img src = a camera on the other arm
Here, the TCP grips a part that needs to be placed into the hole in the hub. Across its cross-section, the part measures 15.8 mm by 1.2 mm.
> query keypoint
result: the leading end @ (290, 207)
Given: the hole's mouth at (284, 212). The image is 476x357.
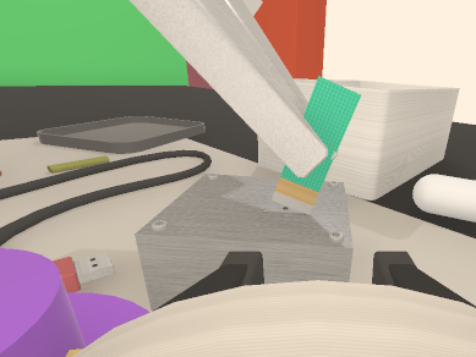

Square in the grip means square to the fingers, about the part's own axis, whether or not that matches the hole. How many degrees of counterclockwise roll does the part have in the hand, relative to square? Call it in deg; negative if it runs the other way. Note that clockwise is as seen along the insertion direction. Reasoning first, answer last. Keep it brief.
Across its leading end, its midline runs from (271, 199) to (309, 214)
Square in the fingers, that would run from (274, 197) to (306, 217)
So it's rolled about 27° counterclockwise
Answer: 27

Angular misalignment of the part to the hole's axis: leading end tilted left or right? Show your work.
Leading end at (290, 207)
30 mm back along its center line: (320, 134)
If it were straight, that would be at (292, 128)
The difference has a component of 28.3 px right
At about 2.83 px/mm, that's 28.3 / 2.83 = 10.0 mm
Its rear end leans asin(10.0 / 30) = 19° that way, so its leading end points left
Answer: Left
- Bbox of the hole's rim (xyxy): [262, 210, 305, 215]
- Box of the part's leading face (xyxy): [271, 199, 309, 214]
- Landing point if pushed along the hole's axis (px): (290, 213)
